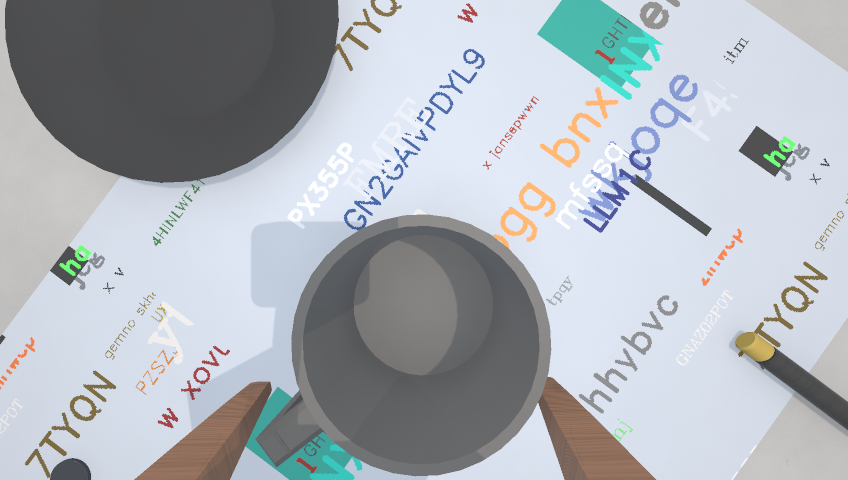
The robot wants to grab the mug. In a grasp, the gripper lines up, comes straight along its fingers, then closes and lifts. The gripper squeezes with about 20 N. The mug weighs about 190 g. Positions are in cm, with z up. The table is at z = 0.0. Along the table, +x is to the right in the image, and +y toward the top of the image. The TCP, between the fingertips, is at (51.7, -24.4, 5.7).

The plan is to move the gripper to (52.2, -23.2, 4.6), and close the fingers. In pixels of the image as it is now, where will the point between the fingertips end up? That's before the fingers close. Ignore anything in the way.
(415, 340)

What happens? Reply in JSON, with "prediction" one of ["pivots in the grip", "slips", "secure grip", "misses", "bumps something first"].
{"prediction": "secure grip"}

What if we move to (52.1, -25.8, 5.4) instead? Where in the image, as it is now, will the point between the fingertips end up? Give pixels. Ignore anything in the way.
(412, 416)

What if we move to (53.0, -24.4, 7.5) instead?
(439, 405)

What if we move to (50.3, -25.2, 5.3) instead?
(364, 401)
